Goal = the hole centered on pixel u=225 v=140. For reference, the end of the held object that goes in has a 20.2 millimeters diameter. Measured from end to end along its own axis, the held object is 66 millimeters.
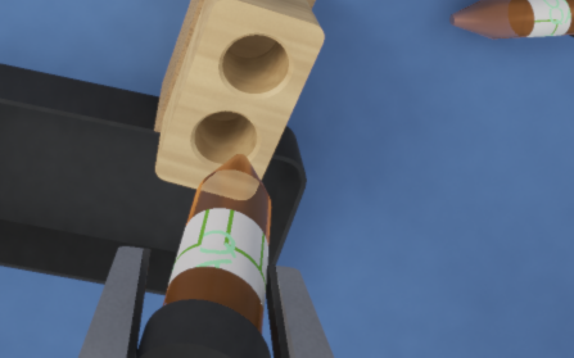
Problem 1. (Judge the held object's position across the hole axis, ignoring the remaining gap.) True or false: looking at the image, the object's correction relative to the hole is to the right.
False
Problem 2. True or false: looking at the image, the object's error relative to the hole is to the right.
True
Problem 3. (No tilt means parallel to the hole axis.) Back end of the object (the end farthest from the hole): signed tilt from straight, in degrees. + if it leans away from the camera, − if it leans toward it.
-5.3°
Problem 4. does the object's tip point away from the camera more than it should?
yes
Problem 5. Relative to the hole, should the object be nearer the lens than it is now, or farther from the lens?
Farther
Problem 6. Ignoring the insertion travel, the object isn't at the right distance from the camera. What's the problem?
It's too close to the camera.
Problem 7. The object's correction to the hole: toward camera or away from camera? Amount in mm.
Away from camera, 18.1 mm.
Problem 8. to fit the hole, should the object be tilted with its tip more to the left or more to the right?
left
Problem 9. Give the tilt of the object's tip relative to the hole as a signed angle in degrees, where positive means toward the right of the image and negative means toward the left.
+9.6°
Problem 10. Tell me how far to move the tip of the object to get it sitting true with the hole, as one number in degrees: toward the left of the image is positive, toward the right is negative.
9.6°
